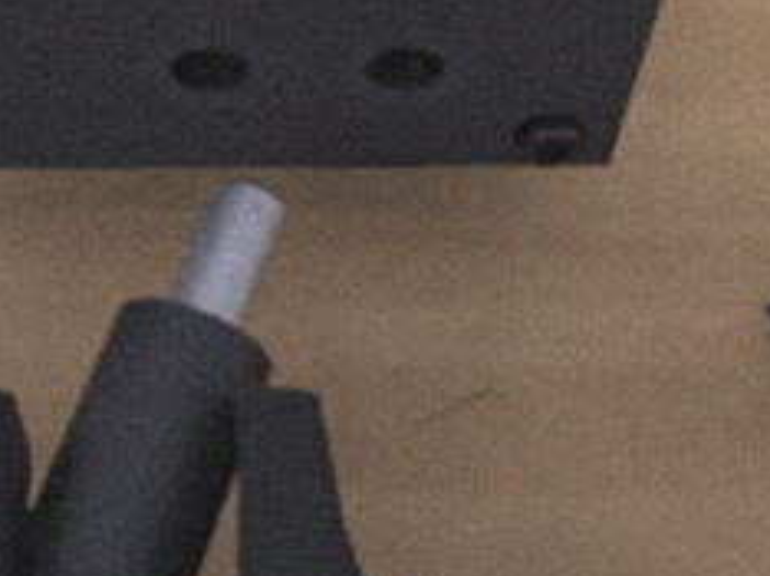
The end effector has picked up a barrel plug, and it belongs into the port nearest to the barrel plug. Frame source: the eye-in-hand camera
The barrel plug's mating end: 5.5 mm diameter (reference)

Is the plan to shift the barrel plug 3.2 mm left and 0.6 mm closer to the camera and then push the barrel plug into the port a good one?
No. Swing the barrel plug's rear end 19.5 degrees right, pivoting on its tip. Then make that move, and push it straight in.
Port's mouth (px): (209, 70)
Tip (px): (253, 194)
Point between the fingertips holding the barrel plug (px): (132, 422)
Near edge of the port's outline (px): (209, 47)
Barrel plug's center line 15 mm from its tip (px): (171, 399)
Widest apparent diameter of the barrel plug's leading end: 57 px
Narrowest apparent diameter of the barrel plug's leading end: 25 px
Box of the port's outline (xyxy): [169, 47, 249, 91]
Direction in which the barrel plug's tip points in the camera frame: [0.32, -0.73, 0.61]
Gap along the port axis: 9.5 mm
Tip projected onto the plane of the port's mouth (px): (254, 75)
